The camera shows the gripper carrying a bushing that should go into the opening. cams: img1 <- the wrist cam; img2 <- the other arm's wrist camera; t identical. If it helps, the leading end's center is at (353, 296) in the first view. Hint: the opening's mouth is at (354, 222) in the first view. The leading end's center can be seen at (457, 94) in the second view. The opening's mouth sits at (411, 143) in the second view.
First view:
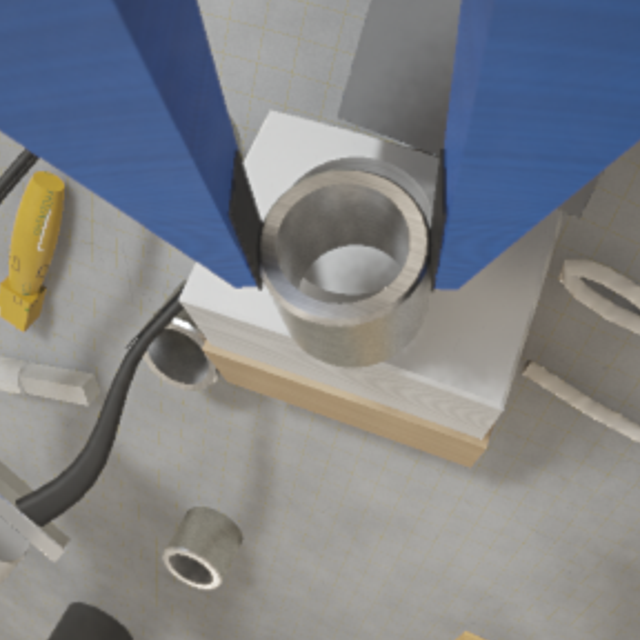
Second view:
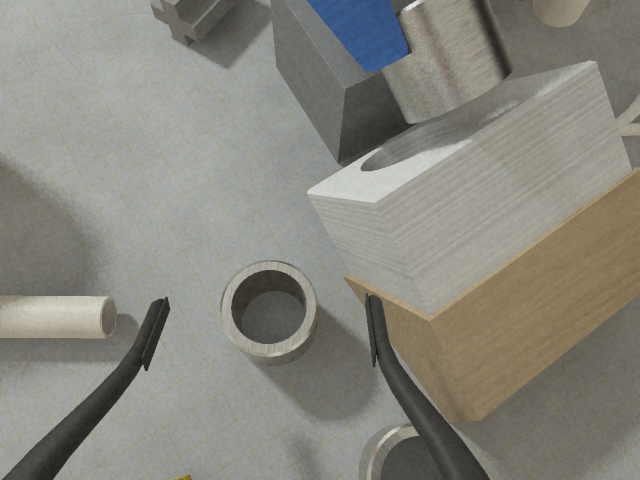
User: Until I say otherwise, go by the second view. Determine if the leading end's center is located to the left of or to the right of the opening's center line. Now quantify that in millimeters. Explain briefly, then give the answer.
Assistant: Leading end at (457, 94), opening at (411, 143)
Gap along the axis ≈ 9.8 mm
Pushed straight in, it lands at (471, 125)
Its miss has a component of 61.1 px to the right
Scale that way ≈ 3.39 px/mm
Offset = 61.1 / 3.39 = 18.0 mm
Final answer: 18.0 mm right

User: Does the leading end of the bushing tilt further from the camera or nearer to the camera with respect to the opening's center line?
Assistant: further

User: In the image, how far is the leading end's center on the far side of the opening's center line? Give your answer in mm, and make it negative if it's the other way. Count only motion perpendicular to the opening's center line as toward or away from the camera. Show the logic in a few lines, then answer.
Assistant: The second view: leading end at (457, 94), opening at (411, 143)
The first view: leading end at (353, 296), opening at (354, 222)
Let g be the gap along the axis, d the offset away from the second view's camera, and s the offset to the right in the second view
s ≈ 18.0 mm
In the second view it looks 6.7 mm out along the axis: 0.98 g + 0.19 d - 0.01 s = 6.7
In the first view it looks -1.4 mm across the axis (right is positive): 0.81 d + 0.58 s = -1.4
Solving: g = 9.9 mm, d = -14.6 mm
Final answer: -14.6
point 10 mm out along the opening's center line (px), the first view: (353, 202)
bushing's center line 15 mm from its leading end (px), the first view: (348, 268)
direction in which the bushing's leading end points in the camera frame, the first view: [0.07, 0.16, 0.98]
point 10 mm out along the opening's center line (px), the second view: (398, 115)
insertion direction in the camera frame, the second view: [0.46, 0.84, 0.28]
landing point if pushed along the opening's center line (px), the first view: (355, 312)

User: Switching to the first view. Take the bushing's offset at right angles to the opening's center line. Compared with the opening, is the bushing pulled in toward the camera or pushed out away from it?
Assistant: Pulled in

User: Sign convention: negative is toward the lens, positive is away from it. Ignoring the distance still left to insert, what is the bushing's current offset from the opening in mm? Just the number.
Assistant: -23.1
